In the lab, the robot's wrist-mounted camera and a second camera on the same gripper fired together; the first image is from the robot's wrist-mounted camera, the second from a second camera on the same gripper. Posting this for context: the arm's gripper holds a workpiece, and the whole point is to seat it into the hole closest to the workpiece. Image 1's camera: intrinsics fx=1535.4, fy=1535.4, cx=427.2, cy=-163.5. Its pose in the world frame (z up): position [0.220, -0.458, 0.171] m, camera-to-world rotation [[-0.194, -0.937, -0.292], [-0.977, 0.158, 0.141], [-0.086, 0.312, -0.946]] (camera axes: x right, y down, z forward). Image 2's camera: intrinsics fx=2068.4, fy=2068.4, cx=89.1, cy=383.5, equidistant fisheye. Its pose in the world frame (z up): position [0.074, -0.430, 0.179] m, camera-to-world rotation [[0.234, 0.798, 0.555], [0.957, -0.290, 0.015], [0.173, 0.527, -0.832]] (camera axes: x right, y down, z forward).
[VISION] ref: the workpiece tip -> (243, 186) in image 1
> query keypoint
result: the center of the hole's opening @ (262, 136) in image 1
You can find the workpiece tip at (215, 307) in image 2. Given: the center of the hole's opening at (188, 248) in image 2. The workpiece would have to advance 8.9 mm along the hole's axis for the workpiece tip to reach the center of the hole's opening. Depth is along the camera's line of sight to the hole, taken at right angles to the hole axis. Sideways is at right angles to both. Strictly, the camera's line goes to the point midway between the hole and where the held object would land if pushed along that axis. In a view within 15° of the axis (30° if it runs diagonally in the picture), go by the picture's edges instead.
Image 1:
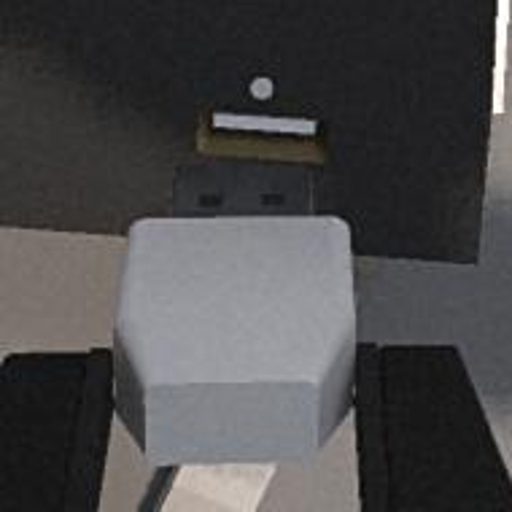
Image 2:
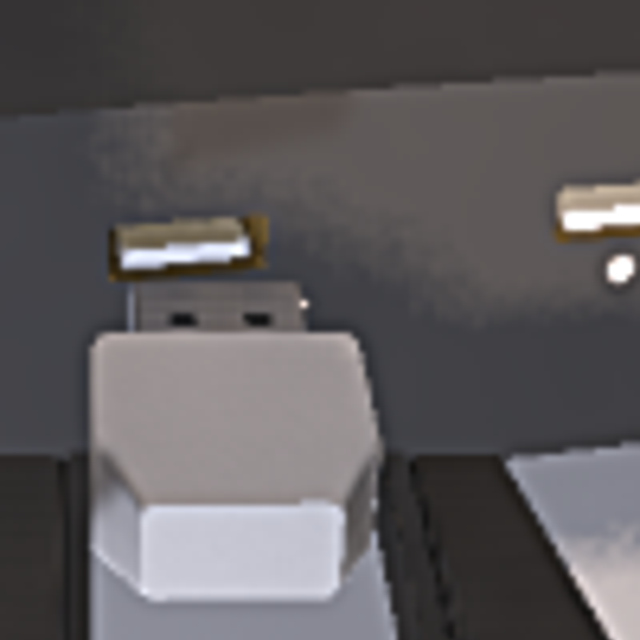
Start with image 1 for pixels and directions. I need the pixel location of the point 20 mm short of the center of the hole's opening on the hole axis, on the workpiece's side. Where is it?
(216, 257)
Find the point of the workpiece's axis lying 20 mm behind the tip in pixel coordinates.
(236, 330)
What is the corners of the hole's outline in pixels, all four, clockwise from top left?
(197, 109), (327, 118), (326, 163), (198, 153)
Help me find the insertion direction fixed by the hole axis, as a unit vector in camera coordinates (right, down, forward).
[0.09, -0.31, 0.95]
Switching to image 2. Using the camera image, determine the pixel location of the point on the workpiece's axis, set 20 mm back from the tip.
(231, 459)
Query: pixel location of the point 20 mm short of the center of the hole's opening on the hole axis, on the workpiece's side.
(251, 388)
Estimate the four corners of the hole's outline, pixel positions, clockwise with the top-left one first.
(109, 228), (268, 214), (266, 268), (109, 283)
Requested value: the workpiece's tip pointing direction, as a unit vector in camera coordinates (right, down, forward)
[0.00, -0.52, 0.86]
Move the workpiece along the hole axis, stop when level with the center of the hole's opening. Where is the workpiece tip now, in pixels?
(188, 248)
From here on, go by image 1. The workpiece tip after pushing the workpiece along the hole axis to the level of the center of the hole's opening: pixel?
(262, 136)
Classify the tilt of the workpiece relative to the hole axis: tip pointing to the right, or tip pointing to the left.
Left
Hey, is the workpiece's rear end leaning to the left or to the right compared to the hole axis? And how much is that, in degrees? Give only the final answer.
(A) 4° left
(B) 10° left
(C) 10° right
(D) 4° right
C
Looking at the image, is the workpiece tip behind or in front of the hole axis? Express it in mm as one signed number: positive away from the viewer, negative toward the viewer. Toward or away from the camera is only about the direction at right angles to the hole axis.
0.0
